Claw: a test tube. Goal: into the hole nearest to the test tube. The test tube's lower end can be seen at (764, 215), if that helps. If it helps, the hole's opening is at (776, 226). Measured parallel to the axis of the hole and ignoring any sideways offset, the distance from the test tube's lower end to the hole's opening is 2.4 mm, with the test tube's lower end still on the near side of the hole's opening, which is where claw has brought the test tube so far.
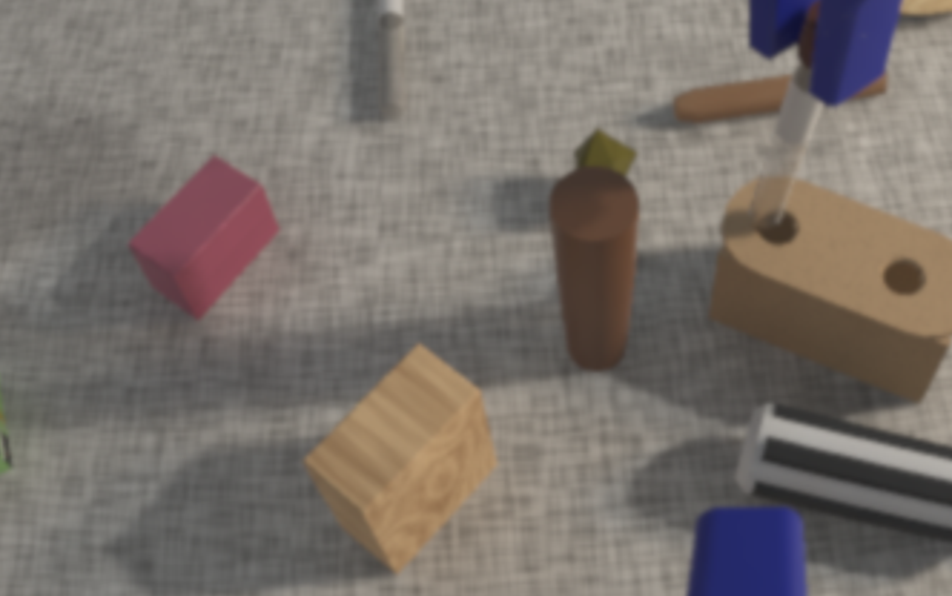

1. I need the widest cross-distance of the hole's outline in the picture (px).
41

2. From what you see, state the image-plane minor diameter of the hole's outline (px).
33

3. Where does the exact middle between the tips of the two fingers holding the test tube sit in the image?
(815, 57)

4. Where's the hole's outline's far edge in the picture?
(779, 210)

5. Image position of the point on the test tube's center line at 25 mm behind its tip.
(781, 164)

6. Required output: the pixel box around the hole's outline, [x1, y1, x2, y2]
[756, 209, 796, 243]

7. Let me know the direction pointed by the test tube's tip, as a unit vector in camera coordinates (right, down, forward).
[-0.15, 0.56, 0.81]

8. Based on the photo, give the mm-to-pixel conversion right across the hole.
3.8

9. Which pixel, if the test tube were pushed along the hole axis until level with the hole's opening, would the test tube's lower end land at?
(763, 220)

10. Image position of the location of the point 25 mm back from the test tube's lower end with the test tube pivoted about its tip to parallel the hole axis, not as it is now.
(775, 158)

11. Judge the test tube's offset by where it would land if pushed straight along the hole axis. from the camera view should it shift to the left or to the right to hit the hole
to the right

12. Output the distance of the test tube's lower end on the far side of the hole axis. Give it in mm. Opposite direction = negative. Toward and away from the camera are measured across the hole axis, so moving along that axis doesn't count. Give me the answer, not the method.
1.0

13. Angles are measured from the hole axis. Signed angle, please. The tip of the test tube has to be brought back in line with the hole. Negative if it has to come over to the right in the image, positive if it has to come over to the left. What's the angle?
-4°

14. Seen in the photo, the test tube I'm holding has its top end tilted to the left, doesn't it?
No

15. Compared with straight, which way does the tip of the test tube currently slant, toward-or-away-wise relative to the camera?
Away from the camera
